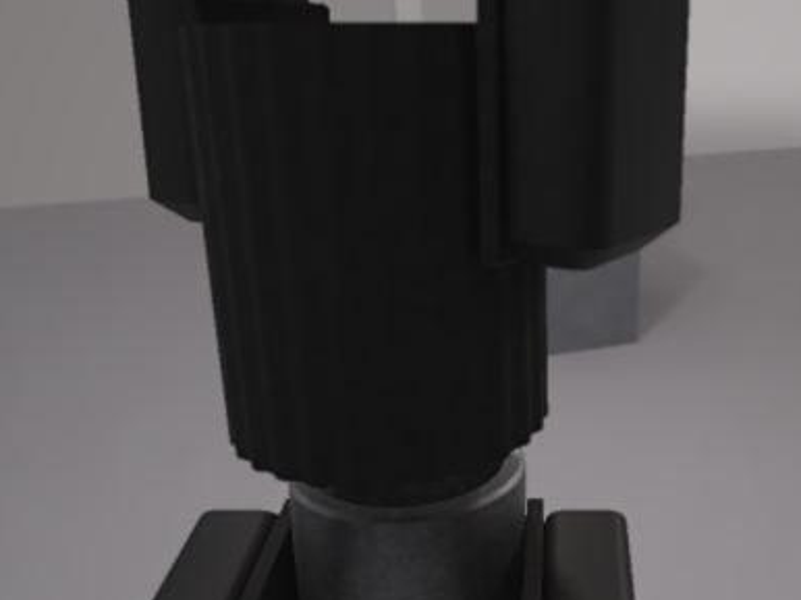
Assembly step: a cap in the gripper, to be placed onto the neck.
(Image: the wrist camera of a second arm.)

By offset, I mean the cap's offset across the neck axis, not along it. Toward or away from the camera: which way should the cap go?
Away from the camera
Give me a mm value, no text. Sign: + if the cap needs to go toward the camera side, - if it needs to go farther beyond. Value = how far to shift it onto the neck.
-2.8
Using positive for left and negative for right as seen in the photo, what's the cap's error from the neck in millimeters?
+1.1 mm
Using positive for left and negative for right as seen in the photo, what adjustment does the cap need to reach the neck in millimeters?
-1.1 mm
